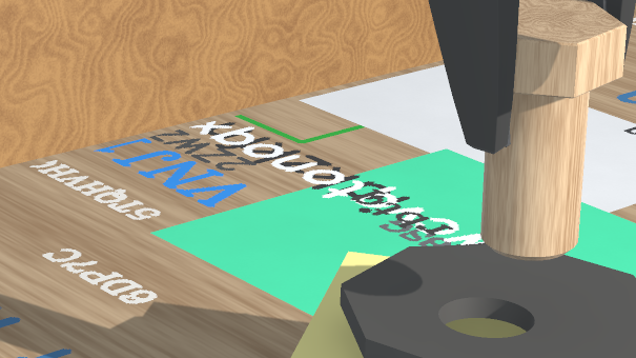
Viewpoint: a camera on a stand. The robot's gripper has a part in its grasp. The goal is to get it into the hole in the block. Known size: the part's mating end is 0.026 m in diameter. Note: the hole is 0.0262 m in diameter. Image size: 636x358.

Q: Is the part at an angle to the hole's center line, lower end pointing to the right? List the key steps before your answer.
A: Lower end at (528, 243)
50 mm back along its center line: (540, 66)
If it were straight, that would be at (545, 64)
The difference has a component of 5.4 px to the left
At about 3.91 px/mm, that's 5.4 / 3.91 = 1.4 mm
Its back end leans asin(1.4 / 50) = 2° that way, so its lower end points to the right
Final answer: Yes

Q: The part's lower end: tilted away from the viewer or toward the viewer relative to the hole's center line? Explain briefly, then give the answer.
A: If it were straight, the part would be seen about 68° from end-on
It's seen about 65° from end-on
Its back end leans 68 - 65 = 3° toward the viewer, so its lower end points away from the viewer
Final answer: Away

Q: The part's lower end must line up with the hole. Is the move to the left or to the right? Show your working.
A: Lower end at (528, 243), hole at (486, 317)
Gap along the axis ≈ 22.3 mm
Pushed straight in, it lands at (521, 318)
Its miss has a component of 35.2 px to the right
Scale that way ≈ 3.69 px/mm
Offset = 35.2 / 3.69 = 9.5 mm
Final answer: Left
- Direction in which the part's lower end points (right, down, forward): [0.00, 0.91, 0.42]
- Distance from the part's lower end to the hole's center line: 9.6 mm
